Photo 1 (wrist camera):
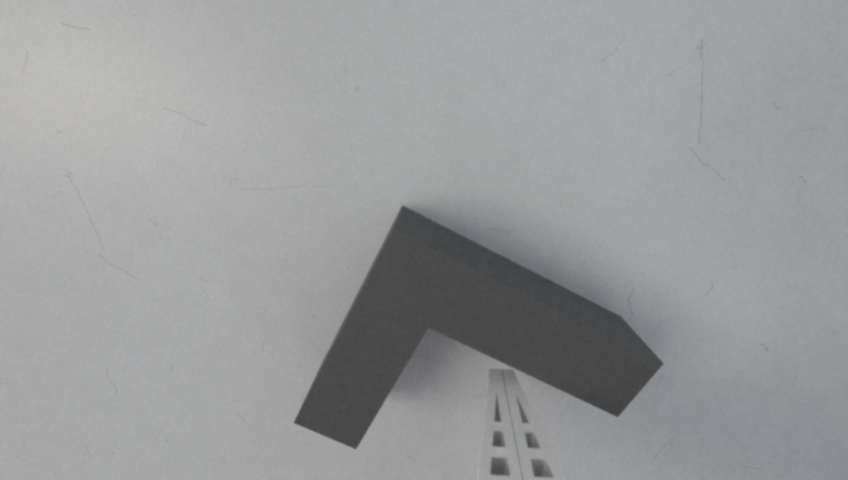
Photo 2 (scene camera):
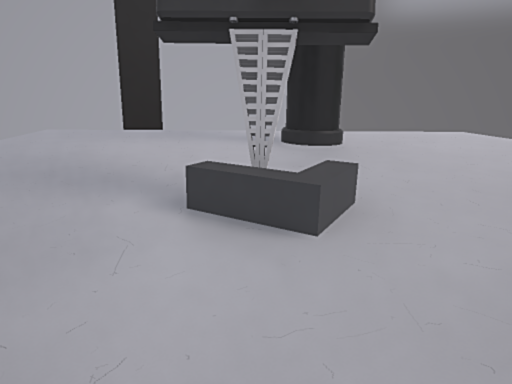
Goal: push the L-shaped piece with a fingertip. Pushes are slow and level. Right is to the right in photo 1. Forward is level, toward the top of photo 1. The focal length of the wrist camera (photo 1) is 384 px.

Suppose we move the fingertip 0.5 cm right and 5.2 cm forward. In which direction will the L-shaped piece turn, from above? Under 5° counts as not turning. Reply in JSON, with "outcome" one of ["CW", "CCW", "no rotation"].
{"outcome": "CCW"}
